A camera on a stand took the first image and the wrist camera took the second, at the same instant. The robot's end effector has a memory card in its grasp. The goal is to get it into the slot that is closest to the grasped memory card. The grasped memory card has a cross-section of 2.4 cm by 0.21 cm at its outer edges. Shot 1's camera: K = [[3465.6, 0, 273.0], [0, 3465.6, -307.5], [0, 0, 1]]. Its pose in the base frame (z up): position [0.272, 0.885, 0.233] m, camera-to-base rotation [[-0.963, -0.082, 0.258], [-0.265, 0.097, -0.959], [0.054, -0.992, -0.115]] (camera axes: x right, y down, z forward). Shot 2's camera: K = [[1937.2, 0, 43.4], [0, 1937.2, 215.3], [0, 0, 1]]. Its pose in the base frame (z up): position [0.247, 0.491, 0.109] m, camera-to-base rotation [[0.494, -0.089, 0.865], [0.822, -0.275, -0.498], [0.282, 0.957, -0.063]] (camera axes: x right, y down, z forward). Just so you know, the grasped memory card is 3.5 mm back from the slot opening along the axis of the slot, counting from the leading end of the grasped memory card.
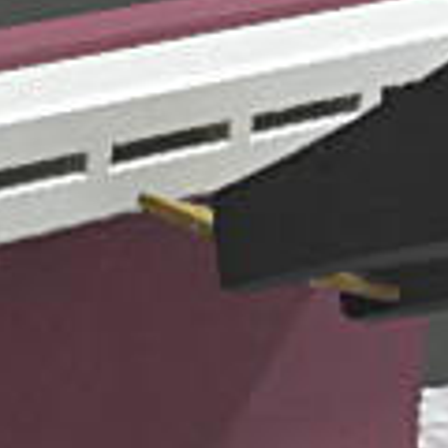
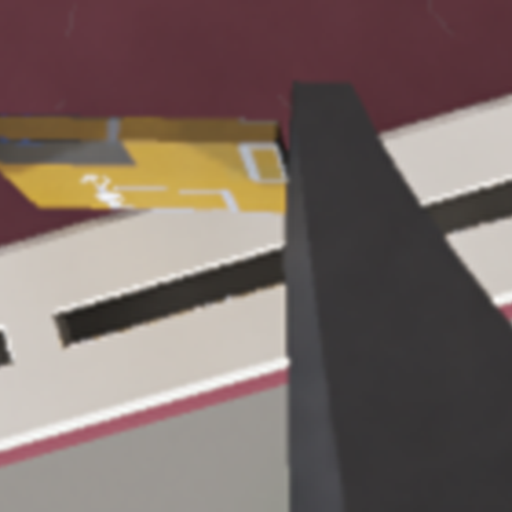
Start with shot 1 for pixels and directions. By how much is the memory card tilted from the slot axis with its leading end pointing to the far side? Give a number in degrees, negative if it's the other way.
-5

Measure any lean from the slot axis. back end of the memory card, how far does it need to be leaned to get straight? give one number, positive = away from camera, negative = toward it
-5°

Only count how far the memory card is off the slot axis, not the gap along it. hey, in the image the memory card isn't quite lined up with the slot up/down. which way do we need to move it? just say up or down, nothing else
up

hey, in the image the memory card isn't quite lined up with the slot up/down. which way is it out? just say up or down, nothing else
down

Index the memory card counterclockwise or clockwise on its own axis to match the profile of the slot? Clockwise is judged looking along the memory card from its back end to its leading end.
counterclockwise

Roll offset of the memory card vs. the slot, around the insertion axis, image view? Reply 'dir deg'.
cw 19

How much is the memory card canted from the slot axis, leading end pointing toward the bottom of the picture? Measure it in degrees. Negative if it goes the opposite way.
-6
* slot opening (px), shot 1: [172, 144]
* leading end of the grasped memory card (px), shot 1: [183, 209]
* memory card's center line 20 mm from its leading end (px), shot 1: [289, 256]
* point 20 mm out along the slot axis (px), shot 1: [274, 172]
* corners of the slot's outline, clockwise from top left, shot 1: [112, 145], [230, 120], [229, 143], [111, 169]
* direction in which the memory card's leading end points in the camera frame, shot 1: [-0.77, -0.25, 0.59]
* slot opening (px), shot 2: [186, 292]
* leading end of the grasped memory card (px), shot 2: [166, 198]
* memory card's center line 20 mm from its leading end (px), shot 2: [139, 158]
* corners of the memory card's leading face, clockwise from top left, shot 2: [39, 184], [297, 191], [296, 214], [38, 206]
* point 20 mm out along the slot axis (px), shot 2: [183, 292]
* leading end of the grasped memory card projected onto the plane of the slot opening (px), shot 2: [167, 200]
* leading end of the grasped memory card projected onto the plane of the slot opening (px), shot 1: [165, 204]

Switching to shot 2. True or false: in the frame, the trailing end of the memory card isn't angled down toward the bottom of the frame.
True

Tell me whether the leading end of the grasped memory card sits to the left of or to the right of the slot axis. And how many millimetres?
1.8 mm left

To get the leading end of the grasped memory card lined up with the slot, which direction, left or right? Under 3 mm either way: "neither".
neither

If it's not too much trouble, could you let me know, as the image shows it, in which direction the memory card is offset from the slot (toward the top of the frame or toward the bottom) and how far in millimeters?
Toward the top of the frame, 8.7 mm
